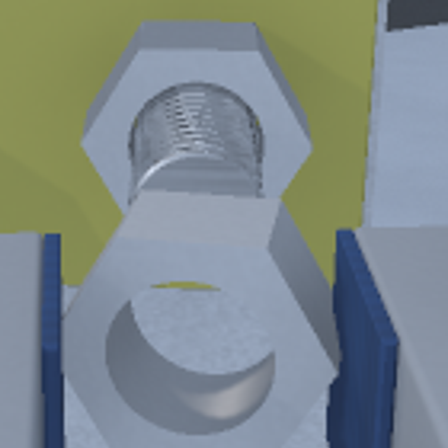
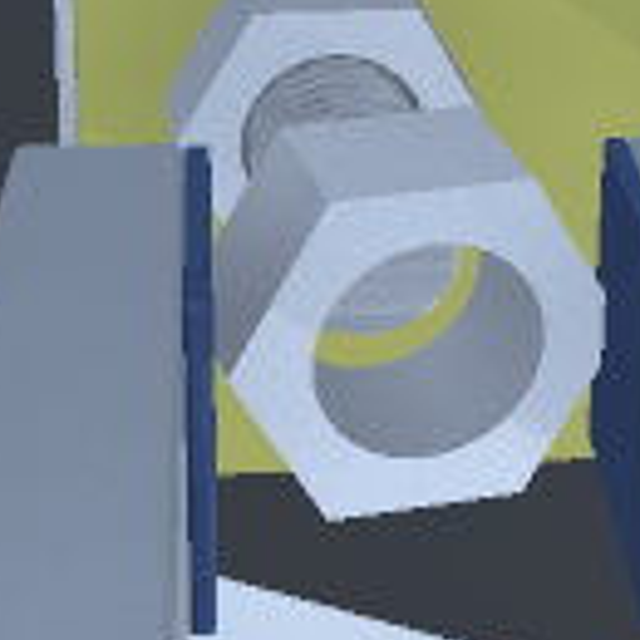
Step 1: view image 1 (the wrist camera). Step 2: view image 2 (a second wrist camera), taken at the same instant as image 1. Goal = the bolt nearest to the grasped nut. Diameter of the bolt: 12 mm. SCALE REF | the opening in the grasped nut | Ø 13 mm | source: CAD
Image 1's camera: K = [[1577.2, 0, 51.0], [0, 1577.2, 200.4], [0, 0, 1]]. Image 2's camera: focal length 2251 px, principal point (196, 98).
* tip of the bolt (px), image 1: (196, 215)
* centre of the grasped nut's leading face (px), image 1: (209, 303)
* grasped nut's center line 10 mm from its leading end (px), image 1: (189, 358)
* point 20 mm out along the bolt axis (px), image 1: (197, 320)
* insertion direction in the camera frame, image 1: [0.08, -0.38, 0.92]
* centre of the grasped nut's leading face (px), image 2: (373, 267)
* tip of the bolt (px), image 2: (369, 255)
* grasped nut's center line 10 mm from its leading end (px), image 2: (428, 351)
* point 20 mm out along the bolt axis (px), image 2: (420, 422)
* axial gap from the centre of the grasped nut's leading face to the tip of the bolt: 9 mm
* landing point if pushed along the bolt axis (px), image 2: (352, 199)
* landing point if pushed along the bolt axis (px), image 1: (208, 257)
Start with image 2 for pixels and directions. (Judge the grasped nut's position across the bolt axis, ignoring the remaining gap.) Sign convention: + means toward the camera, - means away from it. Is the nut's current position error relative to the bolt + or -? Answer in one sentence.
The error is +.
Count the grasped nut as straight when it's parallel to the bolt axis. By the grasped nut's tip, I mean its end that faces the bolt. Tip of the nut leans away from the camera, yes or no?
No
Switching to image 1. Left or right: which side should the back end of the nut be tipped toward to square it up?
Right
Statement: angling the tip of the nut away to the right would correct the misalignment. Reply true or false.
false
